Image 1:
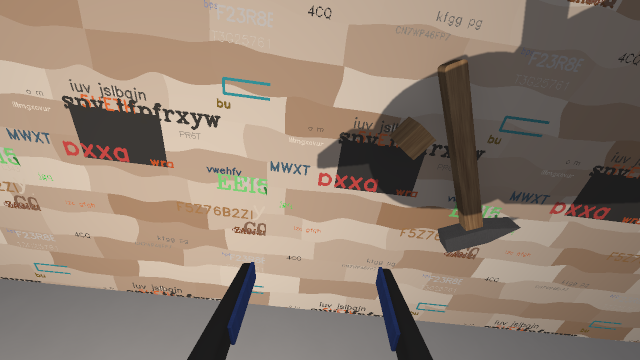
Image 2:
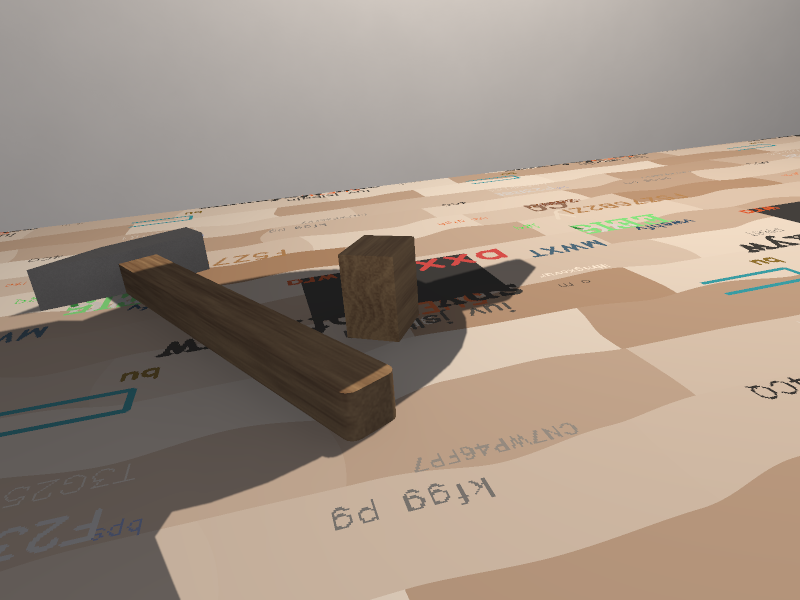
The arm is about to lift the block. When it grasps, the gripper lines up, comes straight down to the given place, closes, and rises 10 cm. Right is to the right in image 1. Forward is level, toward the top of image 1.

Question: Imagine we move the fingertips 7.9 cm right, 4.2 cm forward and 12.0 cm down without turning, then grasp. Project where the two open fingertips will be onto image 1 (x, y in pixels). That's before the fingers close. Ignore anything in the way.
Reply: (367, 138) and (441, 141)

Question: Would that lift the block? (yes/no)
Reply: yes

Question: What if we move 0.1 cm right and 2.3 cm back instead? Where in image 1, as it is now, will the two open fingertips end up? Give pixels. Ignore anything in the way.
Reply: (261, 297) and (374, 301)

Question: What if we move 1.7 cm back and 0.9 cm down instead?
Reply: (262, 277) and (371, 282)
